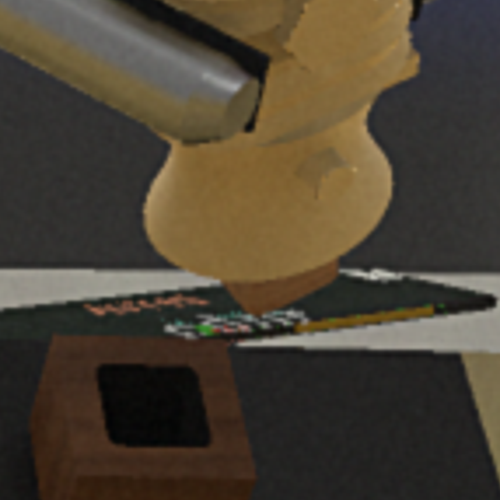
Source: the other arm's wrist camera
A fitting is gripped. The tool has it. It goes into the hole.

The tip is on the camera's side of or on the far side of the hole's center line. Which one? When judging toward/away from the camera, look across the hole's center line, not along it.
far side
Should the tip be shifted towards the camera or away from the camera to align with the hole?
towards
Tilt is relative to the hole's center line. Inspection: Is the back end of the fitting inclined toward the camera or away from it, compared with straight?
The back end is inclined 6° toward the camera.
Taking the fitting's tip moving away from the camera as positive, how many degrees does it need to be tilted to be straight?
-6°
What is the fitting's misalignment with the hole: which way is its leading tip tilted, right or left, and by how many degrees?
Right, 13 degrees
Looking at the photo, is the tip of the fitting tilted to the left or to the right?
To the right.
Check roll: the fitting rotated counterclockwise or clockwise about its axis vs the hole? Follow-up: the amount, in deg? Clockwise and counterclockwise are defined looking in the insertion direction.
23° counterclockwise
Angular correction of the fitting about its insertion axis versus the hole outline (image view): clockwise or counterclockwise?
clockwise
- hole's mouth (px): (153,405)
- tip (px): (268,267)
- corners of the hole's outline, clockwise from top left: (93,363), (196,365), (214,448), (108,446)
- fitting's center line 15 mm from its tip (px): (268,139)
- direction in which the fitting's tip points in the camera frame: [0.08, 0.70, 0.71]
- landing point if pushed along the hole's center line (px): (239,349)
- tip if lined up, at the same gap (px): (179,323)
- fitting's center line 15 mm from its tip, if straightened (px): (313,137)
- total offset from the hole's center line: 10.8 mm
